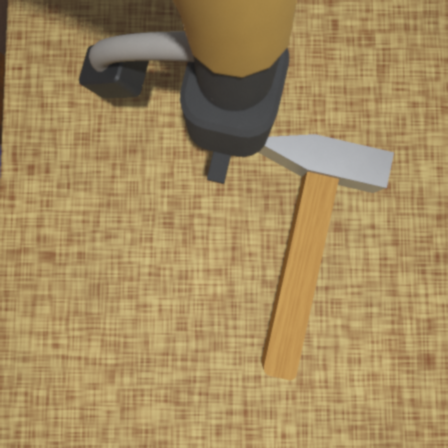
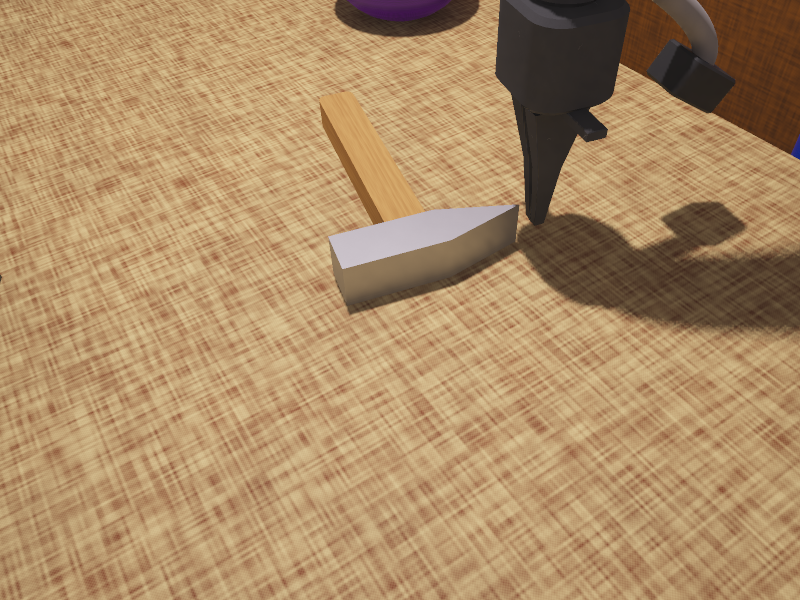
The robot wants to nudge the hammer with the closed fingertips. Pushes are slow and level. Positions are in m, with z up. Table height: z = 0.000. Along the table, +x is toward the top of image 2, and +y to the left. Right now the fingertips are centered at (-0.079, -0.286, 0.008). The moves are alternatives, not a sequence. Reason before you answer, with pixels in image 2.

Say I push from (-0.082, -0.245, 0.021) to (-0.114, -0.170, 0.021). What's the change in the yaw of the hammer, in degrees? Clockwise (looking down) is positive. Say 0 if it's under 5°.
Center of mass: (407, 242)
Path: (472, 209) to (355, 245)
Looking along the push, its line passes 0.006 m right of the center of mass.
Pushing on the right turns it counterclockwise.
Answer: -19

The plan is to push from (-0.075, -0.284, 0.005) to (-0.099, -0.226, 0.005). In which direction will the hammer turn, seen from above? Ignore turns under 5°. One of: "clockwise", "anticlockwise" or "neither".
Center of mass: (407, 242)
Path: (530, 219) to (444, 246)
Looking along the push, its line passes 0.003 m left of the center of mass.
The fingertip meets that side 71° from head-on, so it slides along it, and the force ends up left of the center of mass.
That turns it clockwise.
Answer: clockwise

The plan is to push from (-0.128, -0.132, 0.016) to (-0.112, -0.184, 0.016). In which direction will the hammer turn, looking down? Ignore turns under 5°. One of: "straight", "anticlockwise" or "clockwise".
Center of mass: (407, 242)
Path: (293, 268) to (377, 249)
The line of the push goes through the center of mass.
That leaves almost no lever to turn it.
Answer: straight

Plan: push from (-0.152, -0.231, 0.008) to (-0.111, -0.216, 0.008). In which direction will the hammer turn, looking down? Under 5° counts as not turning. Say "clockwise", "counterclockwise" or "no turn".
Center of mass: (407, 242)
Path: (456, 301) to (430, 255)
Looking along the push, its line passes 0.012 m right of the center of mass.
Pushing on the right turns it counterclockwise.
Answer: counterclockwise

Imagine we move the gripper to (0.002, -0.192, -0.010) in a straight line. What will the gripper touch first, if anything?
Path of the gripper's tip: (534, 220) to (393, 174)
Height above the table: 0.008 m to -0.010 m
After 0.055 m, a finger hits the table at (472, 198).
Answer: The table

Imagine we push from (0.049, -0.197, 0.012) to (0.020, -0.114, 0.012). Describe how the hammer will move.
Center of mass: (407, 242)
Path: (399, 115) to (290, 139)
Looking along the push, its line passes 0.148 m right of the center of mass.
Pushing on the right turns it counterclockwise.
Answer: It slides, and turns counterclockwise by about 25° (seen from above).
